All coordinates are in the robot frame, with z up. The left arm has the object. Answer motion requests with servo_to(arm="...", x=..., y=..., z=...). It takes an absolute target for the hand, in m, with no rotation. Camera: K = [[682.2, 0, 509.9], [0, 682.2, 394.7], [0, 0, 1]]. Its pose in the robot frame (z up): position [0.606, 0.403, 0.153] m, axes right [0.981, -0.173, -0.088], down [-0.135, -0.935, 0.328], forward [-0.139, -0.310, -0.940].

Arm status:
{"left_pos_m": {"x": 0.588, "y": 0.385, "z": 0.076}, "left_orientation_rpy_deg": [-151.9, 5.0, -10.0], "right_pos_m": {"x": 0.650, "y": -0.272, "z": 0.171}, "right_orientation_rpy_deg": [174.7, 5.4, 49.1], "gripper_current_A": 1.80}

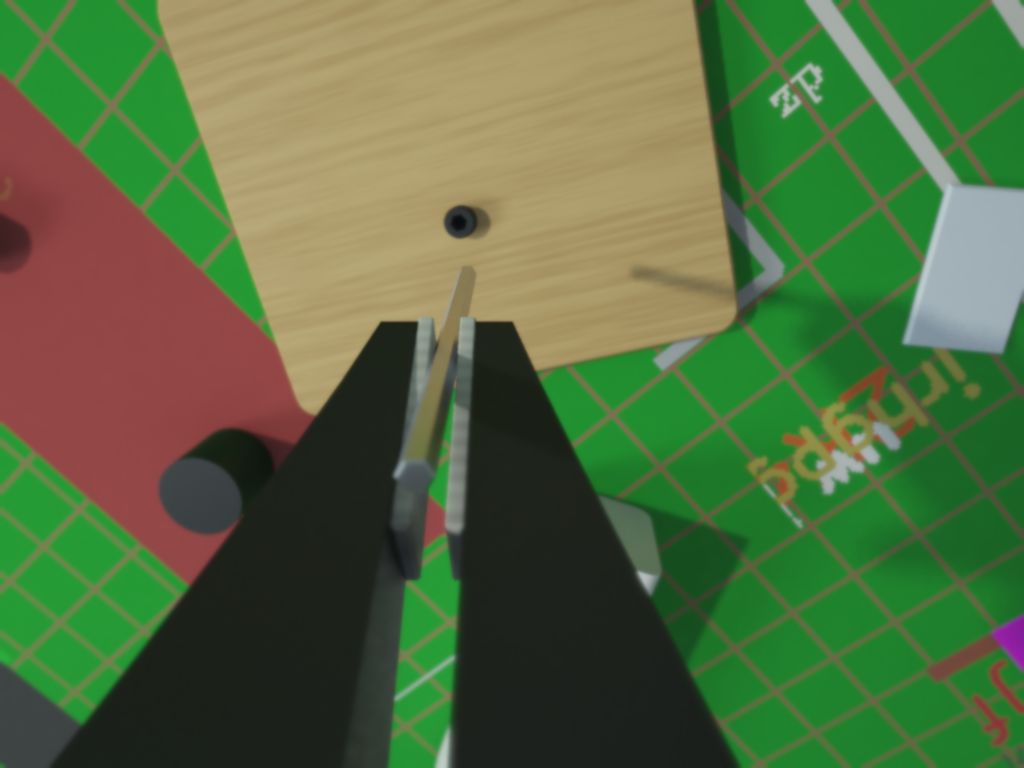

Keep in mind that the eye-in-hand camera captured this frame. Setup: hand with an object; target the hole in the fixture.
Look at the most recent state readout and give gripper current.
1.80 A
